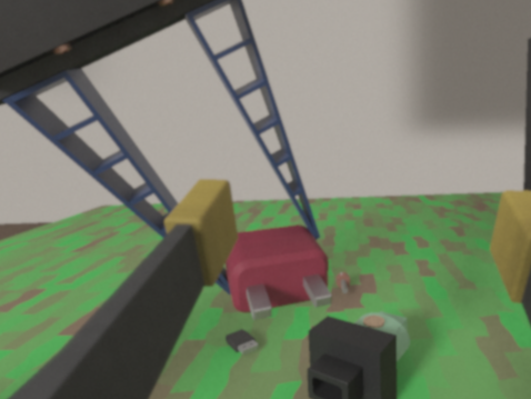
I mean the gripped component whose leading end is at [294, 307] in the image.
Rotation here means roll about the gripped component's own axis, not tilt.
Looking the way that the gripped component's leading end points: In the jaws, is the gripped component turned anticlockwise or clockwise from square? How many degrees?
anticlockwise, 27 degrees
